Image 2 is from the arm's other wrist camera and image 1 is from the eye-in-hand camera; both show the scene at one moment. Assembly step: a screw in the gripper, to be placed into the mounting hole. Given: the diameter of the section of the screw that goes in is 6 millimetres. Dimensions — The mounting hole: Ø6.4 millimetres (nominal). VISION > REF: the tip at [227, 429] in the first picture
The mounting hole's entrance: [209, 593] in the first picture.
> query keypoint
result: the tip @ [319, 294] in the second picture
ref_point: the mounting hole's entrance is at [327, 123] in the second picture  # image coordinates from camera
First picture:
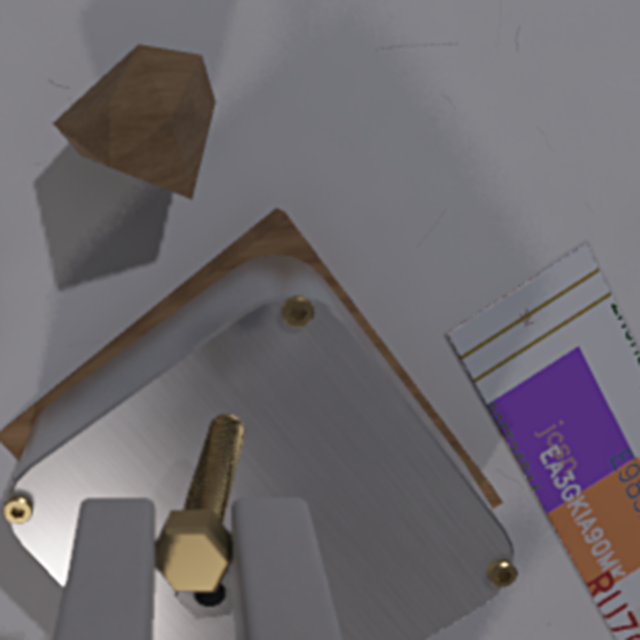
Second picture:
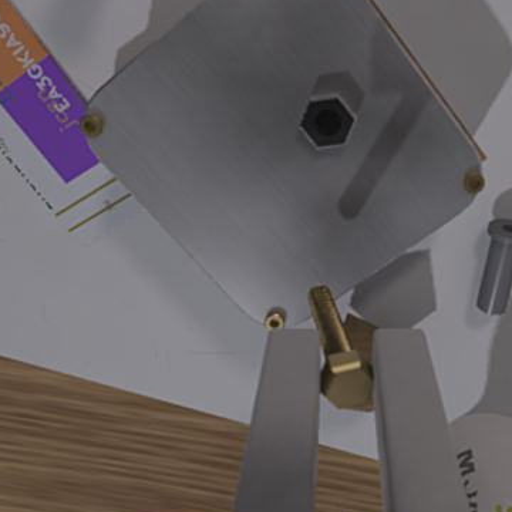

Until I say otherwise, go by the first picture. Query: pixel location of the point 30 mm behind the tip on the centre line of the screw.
[197, 536]

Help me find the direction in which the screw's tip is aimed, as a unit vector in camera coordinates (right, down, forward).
[0.18, -0.33, 0.93]

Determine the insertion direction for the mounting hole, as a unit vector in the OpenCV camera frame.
[0.00, -0.33, 0.94]

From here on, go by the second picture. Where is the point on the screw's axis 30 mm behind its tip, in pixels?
[343, 369]

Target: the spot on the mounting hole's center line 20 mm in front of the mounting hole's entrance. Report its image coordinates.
[326, 144]

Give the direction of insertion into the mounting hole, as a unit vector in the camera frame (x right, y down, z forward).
[0.00, -0.33, 0.94]

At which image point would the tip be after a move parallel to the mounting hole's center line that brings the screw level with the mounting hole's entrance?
[320, 276]

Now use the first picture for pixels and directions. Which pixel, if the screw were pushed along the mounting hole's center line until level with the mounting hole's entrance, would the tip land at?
[224, 403]

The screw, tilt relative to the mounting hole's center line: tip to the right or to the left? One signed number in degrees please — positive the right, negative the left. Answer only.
+11

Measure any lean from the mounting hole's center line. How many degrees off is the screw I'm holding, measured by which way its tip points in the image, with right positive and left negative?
11°

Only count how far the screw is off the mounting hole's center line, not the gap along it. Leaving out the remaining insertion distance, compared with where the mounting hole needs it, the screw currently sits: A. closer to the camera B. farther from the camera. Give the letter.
A

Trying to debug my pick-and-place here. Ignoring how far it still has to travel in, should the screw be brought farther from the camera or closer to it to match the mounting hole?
Farther
